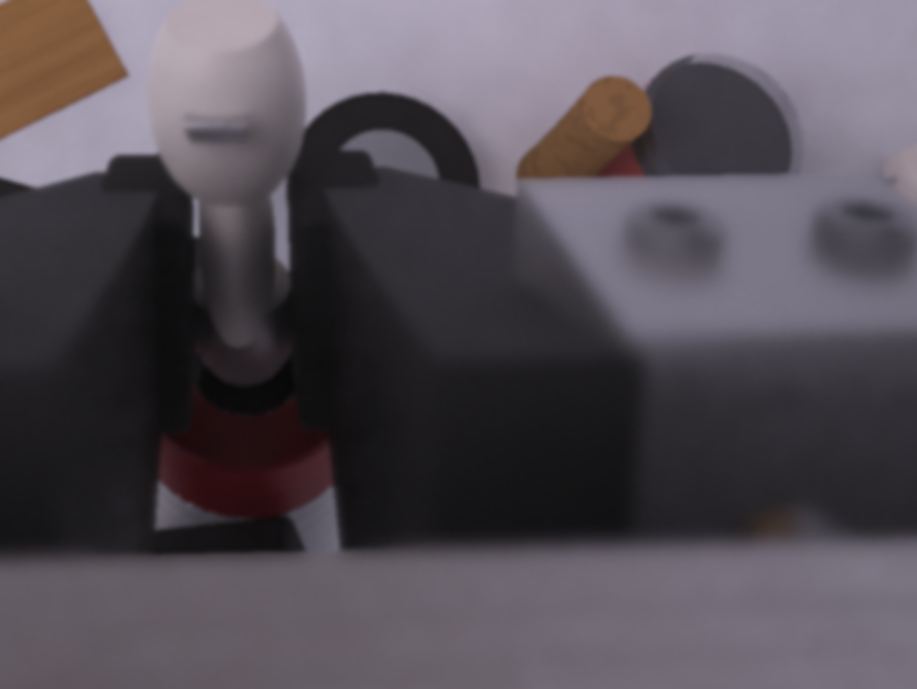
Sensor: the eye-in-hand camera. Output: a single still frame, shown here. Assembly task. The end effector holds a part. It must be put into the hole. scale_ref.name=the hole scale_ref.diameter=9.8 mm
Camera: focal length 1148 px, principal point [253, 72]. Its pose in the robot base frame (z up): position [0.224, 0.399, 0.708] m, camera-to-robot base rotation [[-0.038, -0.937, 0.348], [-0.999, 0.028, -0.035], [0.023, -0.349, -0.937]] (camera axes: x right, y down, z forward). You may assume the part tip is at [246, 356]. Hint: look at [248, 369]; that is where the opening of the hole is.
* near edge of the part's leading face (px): [246, 385]
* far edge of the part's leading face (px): [246, 328]
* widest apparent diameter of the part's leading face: 74 px
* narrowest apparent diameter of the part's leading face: 56 px
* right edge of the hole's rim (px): [299, 369]
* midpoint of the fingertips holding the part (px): [241, 246]
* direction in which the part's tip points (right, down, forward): [0.05, 0.82, 0.57]
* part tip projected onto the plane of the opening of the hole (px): [246, 373]

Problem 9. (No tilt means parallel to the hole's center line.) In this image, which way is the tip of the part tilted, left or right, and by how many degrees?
Right, 3 degrees

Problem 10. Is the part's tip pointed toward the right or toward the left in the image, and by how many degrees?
Toward the right, 3°

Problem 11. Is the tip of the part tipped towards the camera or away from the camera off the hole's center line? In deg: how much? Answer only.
towards, 3°

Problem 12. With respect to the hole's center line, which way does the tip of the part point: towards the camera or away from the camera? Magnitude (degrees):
towards, 3°

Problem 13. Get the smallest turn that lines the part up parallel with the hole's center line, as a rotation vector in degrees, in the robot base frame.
[2, -3, -1]

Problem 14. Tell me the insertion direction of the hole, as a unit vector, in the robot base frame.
[-0.54, 0.00, -0.84]
